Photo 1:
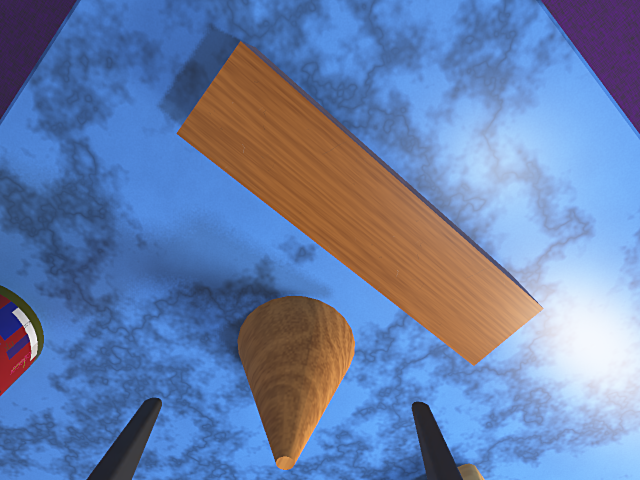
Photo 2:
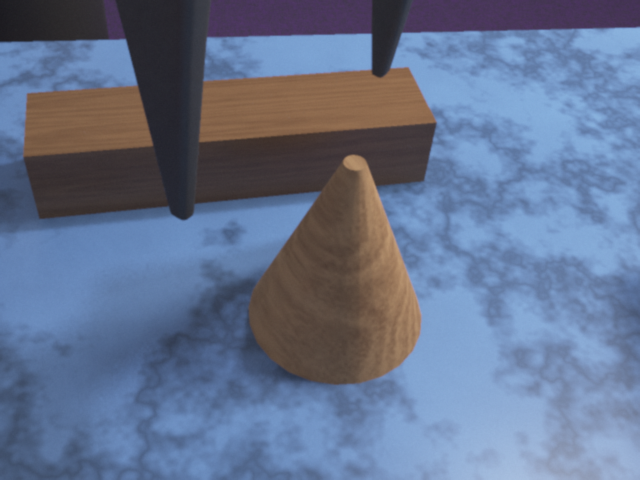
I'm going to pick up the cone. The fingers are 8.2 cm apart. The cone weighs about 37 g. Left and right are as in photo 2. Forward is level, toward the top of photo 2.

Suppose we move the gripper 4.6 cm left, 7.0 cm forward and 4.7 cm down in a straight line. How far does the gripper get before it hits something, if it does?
About 8.0 cm
